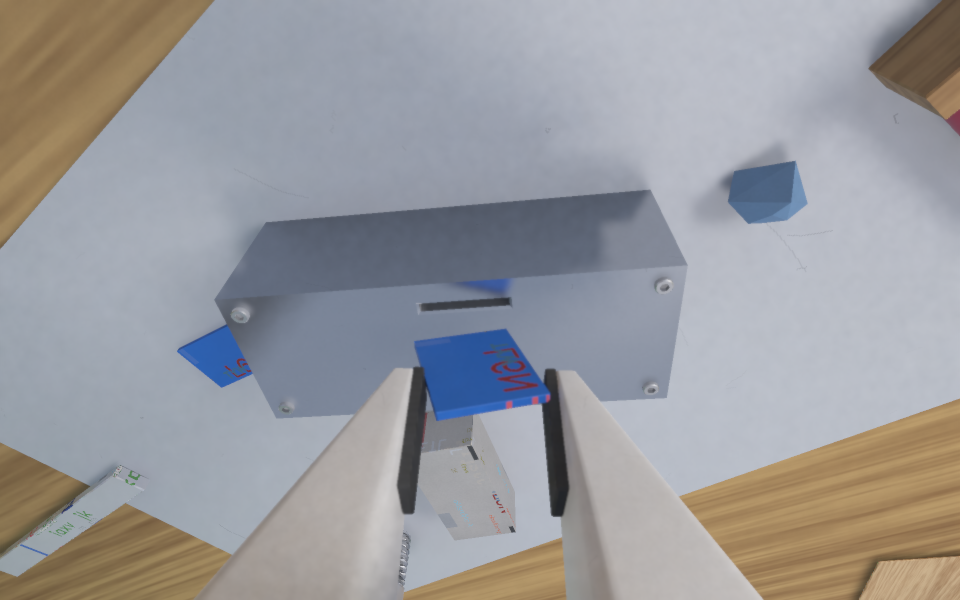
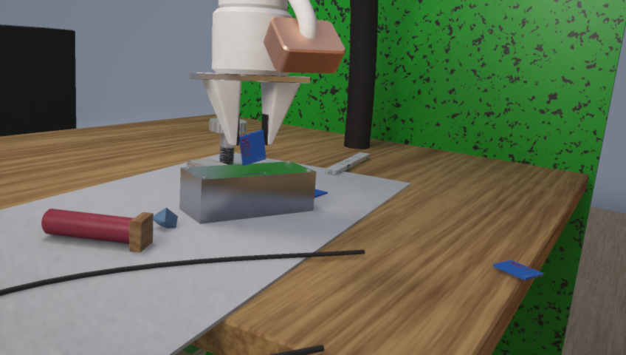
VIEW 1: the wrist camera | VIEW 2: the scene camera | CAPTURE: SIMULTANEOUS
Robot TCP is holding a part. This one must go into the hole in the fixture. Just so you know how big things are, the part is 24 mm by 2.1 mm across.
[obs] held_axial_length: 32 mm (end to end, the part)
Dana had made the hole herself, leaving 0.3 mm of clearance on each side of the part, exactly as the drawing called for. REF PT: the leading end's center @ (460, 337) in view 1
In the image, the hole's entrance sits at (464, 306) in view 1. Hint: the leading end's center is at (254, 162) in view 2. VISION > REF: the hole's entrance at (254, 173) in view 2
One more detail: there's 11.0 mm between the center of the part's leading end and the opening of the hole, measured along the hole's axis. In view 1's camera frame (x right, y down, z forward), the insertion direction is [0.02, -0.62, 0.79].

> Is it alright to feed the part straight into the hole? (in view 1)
No. Swing the part's rear end 14° left and 17° away from the camera, pivoting on its leading end. Turn it 6° counterclockwise, as seen from its rear end. Move the part 1.6 mm towards the camera. Then push it straight in.
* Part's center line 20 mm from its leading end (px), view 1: (480, 377)
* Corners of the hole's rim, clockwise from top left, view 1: (418, 305), (509, 299), (510, 307), (420, 313)
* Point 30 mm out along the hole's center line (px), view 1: (457, 389)
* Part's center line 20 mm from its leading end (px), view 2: (252, 144)
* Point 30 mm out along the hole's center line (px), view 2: (255, 143)
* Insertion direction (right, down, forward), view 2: [-0.08, 0.97, 0.23]
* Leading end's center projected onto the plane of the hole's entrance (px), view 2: (253, 173)
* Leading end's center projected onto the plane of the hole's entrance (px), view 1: (463, 310)
